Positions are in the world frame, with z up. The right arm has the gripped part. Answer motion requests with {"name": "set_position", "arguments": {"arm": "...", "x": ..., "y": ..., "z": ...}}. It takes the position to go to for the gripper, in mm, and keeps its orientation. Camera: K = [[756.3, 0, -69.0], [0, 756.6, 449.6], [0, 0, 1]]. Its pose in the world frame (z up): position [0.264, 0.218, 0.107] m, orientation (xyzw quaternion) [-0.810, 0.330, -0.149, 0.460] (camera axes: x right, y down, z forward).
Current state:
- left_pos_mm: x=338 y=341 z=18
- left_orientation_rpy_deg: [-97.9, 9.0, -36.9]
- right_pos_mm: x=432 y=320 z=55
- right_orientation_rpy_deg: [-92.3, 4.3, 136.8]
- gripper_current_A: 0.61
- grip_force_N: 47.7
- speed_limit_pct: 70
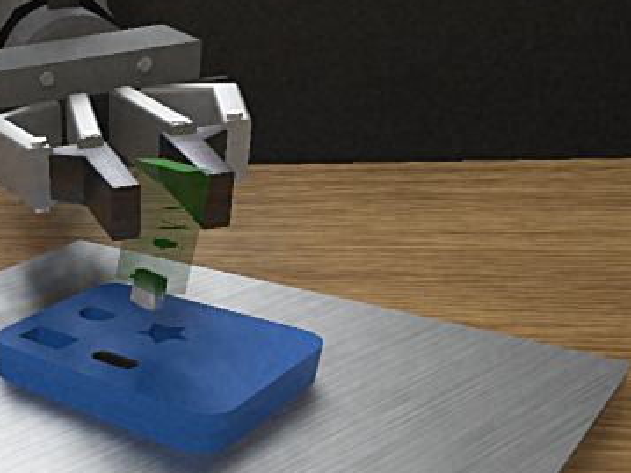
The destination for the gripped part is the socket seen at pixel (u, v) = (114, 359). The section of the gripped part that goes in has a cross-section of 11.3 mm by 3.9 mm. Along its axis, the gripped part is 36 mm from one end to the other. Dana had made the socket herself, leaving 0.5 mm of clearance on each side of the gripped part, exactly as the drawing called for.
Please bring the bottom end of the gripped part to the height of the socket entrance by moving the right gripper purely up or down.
{"name": "set_position", "arguments": {"arm": "right", "x": 432, "y": 320, "z": 43}}
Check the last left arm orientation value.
[-97.9, 9.0, -36.9]
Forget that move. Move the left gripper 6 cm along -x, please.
{"name": "set_position", "arguments": {"arm": "left", "x": 278, "y": 341, "z": 18}}
